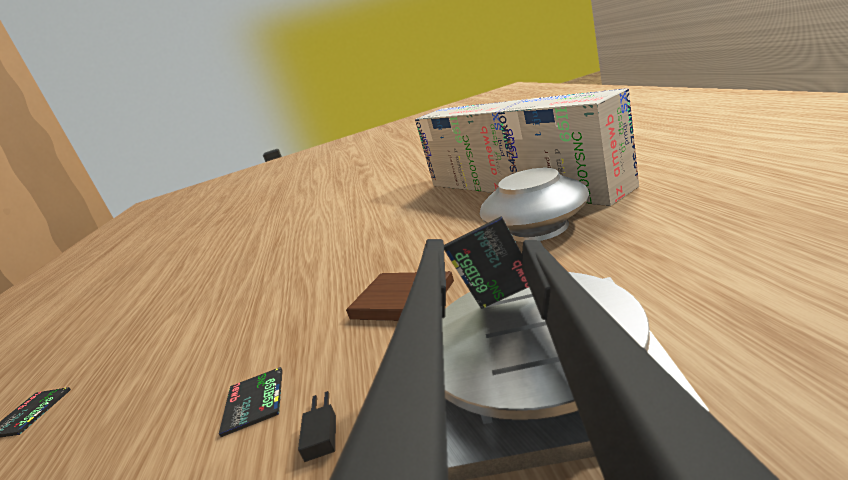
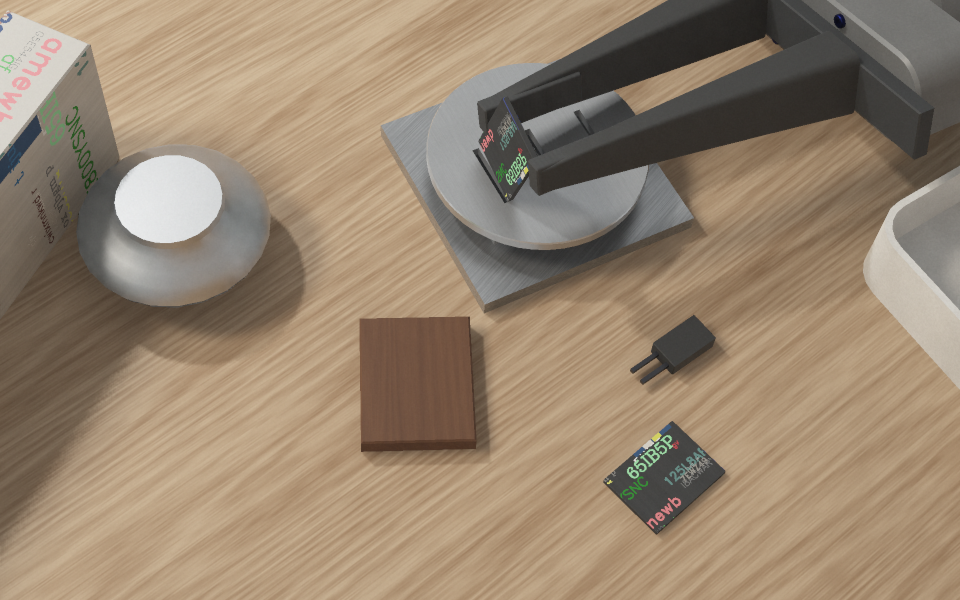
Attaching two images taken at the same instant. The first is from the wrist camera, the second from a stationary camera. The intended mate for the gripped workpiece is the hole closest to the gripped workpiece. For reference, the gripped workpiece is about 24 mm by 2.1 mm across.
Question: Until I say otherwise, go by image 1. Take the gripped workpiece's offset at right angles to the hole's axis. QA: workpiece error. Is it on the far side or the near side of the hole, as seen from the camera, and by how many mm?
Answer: Near side, 1 mm
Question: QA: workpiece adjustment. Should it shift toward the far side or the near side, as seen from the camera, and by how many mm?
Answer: Far side, 1 mm
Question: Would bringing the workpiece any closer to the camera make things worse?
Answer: Yes
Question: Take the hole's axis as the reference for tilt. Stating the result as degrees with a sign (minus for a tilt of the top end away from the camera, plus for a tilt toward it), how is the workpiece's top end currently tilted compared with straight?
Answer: +6.5°
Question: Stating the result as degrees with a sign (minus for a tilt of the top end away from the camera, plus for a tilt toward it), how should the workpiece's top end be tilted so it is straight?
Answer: -6.5°
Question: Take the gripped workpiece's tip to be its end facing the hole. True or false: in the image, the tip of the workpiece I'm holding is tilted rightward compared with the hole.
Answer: True
